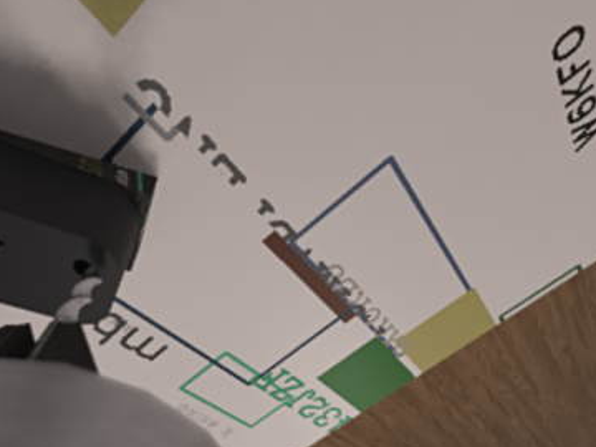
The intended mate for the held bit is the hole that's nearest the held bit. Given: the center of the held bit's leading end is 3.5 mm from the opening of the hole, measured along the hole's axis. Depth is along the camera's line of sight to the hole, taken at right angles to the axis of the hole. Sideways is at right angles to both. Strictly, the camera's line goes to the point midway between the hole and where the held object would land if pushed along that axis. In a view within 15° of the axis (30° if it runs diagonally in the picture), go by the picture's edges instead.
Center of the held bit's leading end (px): x=95, y=274
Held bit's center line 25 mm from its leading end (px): x=72, y=310
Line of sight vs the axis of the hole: 34 deg
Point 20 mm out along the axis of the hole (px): x=62, y=307
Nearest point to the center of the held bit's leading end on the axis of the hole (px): x=79, y=274
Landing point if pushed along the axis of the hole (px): x=98, y=268

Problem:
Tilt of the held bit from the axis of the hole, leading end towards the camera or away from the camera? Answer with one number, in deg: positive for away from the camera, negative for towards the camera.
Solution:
10

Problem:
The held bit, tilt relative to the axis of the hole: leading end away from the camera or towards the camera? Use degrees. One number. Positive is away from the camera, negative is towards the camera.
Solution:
10

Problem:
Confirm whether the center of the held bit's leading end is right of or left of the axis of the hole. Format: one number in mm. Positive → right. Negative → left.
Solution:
3.7
